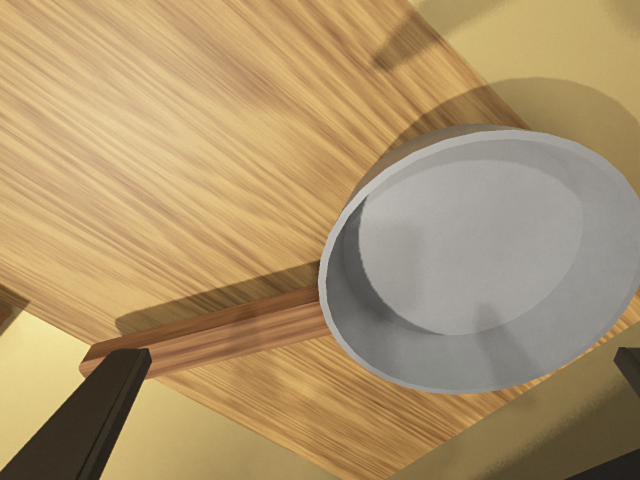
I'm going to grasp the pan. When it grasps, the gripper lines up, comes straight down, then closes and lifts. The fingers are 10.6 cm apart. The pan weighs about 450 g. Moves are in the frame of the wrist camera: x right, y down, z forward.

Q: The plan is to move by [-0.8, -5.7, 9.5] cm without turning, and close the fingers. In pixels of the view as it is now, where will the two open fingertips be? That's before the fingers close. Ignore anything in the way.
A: [211, 169] and [455, 166]

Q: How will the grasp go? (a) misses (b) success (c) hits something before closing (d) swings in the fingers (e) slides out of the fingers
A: d
